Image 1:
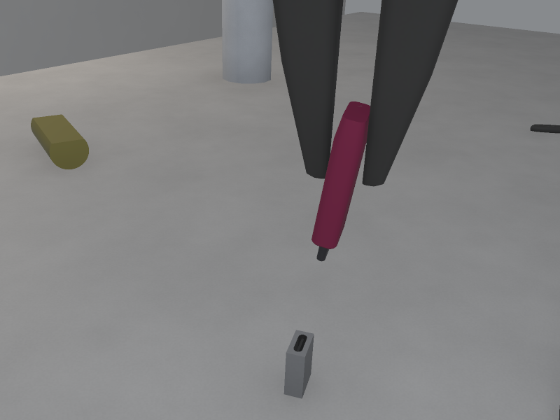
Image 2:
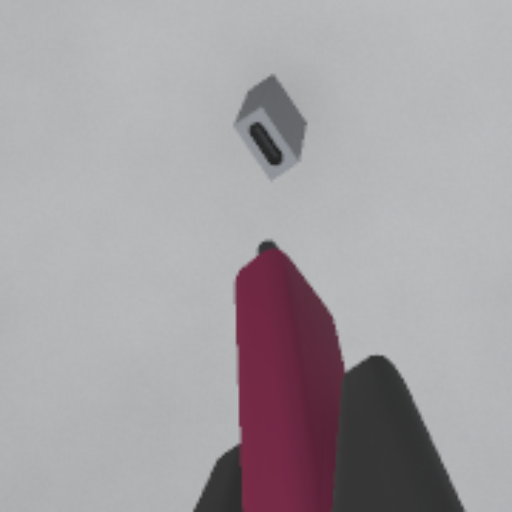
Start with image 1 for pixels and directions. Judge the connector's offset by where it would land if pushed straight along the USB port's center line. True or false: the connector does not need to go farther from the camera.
False

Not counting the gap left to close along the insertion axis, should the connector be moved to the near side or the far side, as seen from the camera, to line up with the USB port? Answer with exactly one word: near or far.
far

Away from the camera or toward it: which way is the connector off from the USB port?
toward

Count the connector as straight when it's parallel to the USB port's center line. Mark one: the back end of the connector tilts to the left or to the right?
right

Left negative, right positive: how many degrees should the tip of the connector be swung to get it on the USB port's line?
7°

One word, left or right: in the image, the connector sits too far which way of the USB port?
right

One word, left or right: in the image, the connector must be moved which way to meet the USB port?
left

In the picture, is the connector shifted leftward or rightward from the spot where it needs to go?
It's shifted rightward.

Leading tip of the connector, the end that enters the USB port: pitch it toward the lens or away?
Toward the lens

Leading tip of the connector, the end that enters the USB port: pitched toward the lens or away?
Away

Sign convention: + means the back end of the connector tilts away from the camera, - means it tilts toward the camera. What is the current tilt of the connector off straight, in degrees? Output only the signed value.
-9
